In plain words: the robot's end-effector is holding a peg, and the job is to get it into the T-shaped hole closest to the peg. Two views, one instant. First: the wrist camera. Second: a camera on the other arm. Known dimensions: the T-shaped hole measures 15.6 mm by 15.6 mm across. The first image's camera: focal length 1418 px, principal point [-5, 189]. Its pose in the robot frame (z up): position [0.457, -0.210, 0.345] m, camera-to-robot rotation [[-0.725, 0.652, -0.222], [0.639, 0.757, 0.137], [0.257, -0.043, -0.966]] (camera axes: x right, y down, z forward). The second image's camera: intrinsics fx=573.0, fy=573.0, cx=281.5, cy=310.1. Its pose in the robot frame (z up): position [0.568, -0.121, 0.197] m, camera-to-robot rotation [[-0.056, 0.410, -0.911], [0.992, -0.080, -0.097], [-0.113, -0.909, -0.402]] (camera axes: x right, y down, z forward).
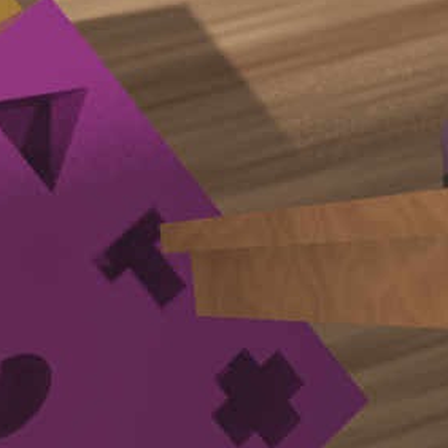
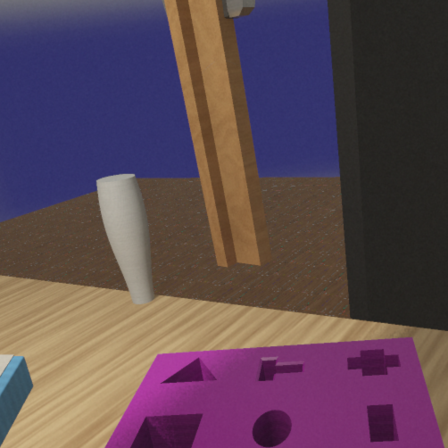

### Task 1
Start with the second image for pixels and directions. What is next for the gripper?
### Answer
Roll the peg 35° counterclockwise, as seen from its back end. Shift the peg 5.8 mm right and 4.6 mm away from the camera. Then slide it straight in.
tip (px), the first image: [208, 266]
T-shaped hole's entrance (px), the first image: [151, 265]
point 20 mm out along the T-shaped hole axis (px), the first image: [193, 267]
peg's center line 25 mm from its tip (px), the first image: [277, 264]
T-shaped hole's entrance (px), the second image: [281, 367]
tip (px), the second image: [249, 260]
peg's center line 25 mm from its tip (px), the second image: [235, 184]
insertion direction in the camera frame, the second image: [0.11, 0.91, 0.40]
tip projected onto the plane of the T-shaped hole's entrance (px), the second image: [266, 376]
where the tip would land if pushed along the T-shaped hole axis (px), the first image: [114, 264]
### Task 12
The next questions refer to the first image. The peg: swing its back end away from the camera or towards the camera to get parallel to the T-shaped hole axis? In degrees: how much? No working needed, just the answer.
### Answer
1° away
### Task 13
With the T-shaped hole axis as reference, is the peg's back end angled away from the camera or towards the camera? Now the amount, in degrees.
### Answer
1° towards
